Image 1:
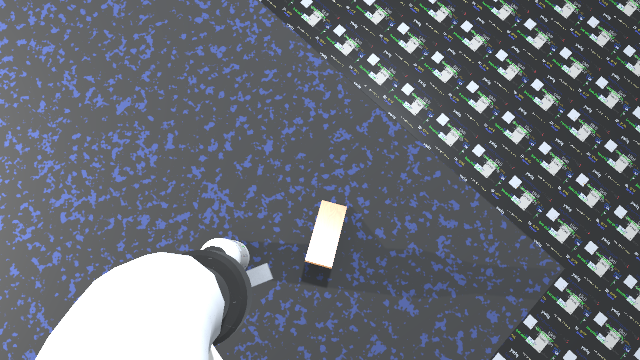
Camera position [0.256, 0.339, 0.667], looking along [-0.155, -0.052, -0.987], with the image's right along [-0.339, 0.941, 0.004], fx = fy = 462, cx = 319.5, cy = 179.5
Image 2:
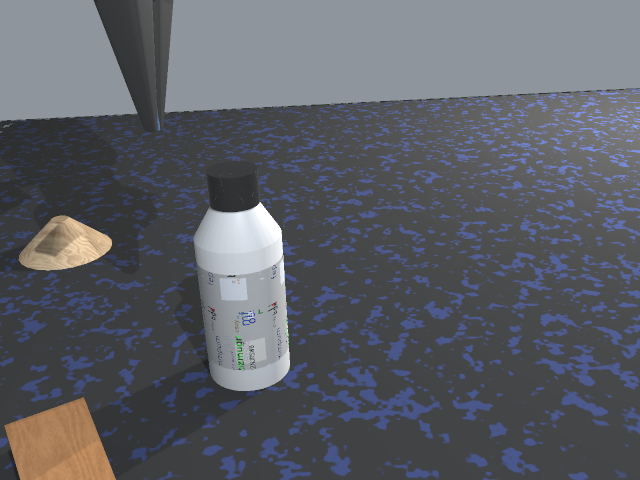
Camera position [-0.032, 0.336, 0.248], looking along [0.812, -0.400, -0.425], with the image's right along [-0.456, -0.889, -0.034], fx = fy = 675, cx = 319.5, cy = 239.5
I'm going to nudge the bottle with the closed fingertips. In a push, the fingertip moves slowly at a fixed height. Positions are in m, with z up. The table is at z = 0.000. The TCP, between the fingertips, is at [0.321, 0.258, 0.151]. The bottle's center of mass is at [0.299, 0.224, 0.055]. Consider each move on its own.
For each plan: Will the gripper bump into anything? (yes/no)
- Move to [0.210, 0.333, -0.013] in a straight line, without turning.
yes
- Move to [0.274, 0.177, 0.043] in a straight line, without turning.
yes
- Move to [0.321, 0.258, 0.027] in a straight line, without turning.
yes
